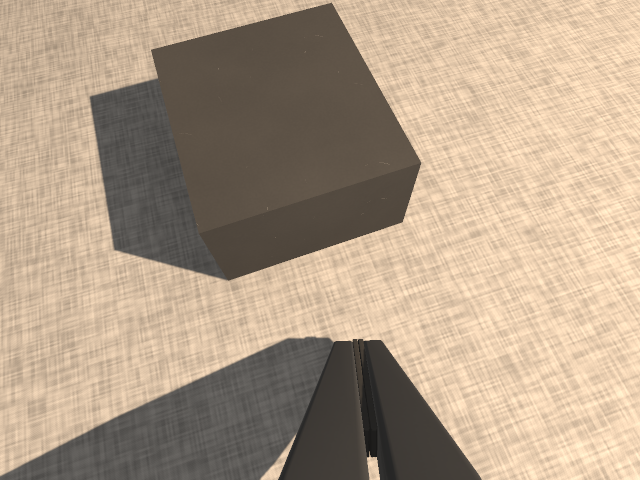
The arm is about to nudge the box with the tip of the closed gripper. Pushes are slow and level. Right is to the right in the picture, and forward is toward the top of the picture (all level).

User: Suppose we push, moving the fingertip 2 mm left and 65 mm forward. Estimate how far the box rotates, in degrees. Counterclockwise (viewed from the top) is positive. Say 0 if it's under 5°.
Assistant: 10

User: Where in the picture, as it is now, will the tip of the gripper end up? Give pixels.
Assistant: [346, 190]

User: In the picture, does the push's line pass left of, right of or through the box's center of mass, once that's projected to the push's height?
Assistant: Right of it

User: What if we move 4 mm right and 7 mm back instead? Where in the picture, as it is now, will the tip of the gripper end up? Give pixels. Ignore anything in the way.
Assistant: [370, 371]

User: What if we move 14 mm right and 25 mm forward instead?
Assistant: [393, 283]

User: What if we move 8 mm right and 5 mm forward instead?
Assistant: [380, 336]

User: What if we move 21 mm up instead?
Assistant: [361, 336]
